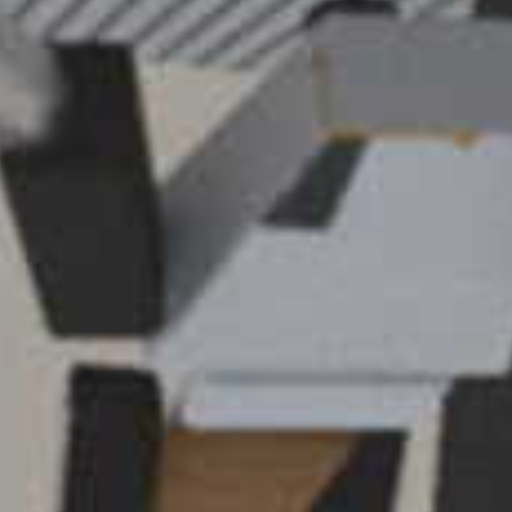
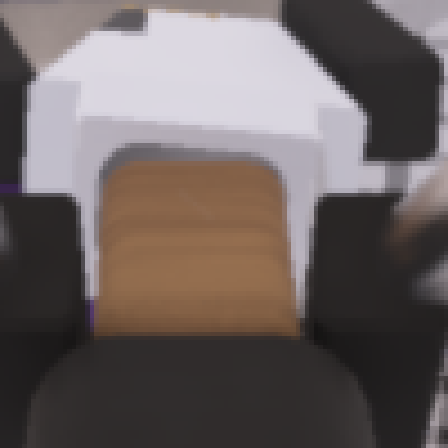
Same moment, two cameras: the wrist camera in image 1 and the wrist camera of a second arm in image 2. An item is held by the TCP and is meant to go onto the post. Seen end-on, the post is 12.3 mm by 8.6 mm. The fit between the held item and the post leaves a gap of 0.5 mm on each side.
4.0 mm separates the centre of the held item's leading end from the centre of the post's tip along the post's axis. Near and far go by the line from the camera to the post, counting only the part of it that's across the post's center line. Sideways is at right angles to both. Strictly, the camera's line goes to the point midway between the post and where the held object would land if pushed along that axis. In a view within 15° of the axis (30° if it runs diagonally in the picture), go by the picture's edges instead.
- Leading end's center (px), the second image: [190, 217]

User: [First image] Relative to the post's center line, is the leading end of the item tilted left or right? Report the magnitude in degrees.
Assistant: 0.9 deg left

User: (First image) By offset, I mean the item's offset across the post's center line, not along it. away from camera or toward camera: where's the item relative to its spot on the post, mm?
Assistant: away from camera, 1 mm

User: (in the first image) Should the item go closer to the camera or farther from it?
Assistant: Closer

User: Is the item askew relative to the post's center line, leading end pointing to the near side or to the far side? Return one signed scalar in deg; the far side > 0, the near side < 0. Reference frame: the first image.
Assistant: -1.1

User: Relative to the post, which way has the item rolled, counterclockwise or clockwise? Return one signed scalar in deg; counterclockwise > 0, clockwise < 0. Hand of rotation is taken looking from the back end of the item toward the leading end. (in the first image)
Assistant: 4.7

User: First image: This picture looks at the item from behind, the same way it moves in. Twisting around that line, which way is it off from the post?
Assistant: Counterclockwise.
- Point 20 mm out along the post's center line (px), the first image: [344, 272]

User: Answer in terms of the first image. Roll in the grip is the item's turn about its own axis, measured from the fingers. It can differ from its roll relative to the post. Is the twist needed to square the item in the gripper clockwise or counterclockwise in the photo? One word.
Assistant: clockwise
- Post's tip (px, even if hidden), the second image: [192, 216]
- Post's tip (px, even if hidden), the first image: [287, 375]
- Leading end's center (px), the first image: [296, 335]
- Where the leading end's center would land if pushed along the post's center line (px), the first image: [286, 354]
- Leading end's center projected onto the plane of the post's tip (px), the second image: [190, 237]
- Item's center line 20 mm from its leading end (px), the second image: [194, 128]
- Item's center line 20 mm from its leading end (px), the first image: [363, 222]
